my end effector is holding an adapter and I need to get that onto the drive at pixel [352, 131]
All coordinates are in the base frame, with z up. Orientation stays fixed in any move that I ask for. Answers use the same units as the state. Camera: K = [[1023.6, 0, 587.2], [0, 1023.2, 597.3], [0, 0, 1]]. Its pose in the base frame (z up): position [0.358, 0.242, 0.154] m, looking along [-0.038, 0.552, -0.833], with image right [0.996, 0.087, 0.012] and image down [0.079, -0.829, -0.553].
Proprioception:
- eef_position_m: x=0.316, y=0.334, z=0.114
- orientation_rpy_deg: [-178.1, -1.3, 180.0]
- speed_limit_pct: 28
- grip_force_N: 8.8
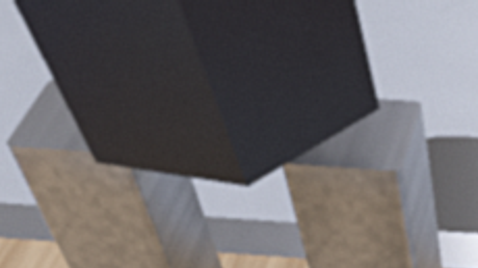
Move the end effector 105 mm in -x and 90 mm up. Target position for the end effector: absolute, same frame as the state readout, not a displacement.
x=0.211, y=0.334, z=0.204

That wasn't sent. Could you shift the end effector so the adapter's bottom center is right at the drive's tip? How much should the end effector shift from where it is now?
x=0.009, y=0.006, z=-0.007
